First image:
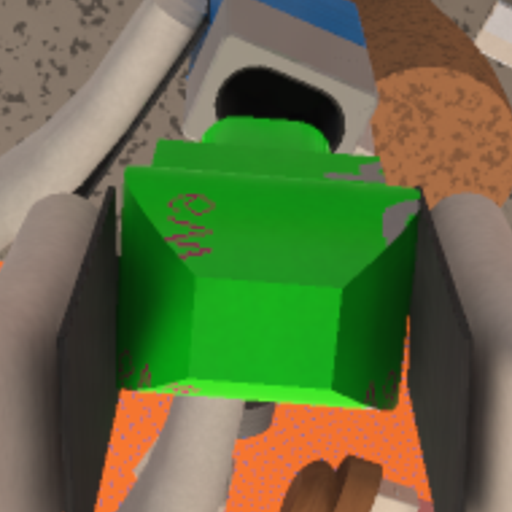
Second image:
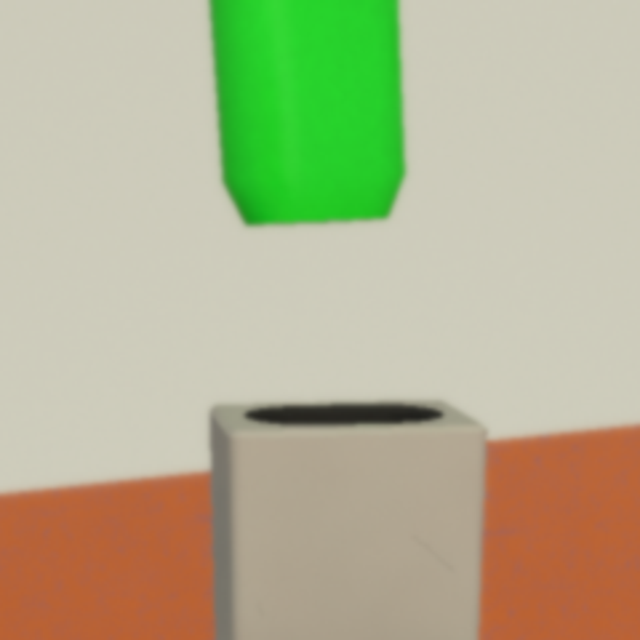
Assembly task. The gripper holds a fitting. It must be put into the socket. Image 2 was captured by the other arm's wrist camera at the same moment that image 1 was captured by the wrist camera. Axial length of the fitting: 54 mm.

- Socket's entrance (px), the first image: x=280, y=116
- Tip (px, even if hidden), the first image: x=264, y=150
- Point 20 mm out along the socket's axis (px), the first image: x=284, y=179
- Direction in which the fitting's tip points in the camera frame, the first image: [0.01, -0.35, 0.94]
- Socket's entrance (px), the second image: x=344, y=414
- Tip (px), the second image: x=317, y=222
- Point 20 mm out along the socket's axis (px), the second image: x=346, y=125
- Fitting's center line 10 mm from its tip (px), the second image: x=308, y=69
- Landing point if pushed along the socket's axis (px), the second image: x=317, y=415
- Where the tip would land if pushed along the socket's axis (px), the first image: x=263, y=110
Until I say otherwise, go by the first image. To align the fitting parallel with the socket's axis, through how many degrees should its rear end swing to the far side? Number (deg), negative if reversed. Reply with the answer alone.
5.3
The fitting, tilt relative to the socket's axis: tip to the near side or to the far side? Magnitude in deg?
5.3 degrees to the far side
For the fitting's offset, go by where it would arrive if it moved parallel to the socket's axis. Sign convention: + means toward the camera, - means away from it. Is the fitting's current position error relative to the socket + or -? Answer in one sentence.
The error is +.
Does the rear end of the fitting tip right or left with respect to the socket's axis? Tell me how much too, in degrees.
0.4 degrees left
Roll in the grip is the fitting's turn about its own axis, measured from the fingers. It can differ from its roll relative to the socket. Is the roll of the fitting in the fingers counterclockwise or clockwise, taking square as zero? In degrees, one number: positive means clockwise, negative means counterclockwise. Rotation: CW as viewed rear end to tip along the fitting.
4.8
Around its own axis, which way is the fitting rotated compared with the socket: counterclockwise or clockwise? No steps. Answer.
Counterclockwise
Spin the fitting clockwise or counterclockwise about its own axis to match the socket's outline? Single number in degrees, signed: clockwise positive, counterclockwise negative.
19.3
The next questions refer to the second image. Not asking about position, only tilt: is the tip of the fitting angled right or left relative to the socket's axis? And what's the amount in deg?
3.5 degrees right
